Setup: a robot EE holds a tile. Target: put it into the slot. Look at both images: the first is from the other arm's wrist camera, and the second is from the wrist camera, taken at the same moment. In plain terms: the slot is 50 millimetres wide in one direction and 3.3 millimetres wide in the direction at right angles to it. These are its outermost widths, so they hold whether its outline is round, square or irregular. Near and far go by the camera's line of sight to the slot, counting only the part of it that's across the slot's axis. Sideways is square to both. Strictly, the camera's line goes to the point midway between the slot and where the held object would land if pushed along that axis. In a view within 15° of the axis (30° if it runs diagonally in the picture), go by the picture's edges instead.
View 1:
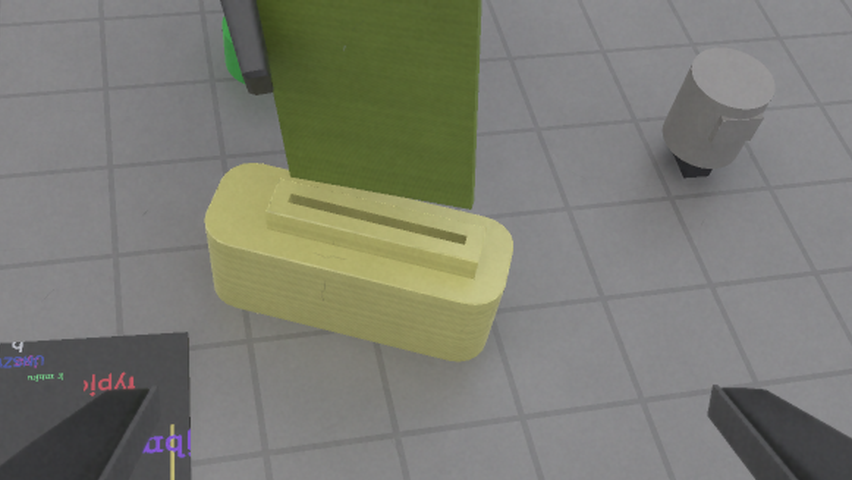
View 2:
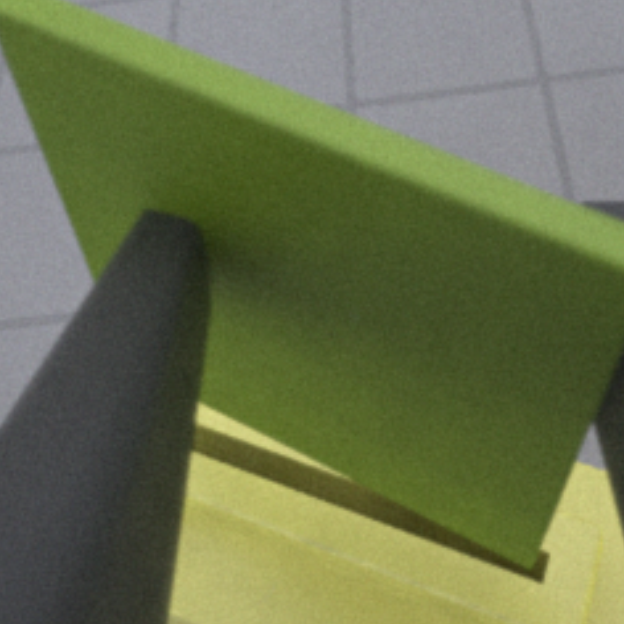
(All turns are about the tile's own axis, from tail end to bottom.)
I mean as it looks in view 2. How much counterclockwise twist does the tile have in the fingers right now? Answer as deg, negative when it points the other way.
-26
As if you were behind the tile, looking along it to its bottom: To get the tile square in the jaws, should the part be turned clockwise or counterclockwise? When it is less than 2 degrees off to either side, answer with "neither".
Counterclockwise
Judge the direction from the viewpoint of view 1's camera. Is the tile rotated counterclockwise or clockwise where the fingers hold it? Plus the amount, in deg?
26 degrees clockwise
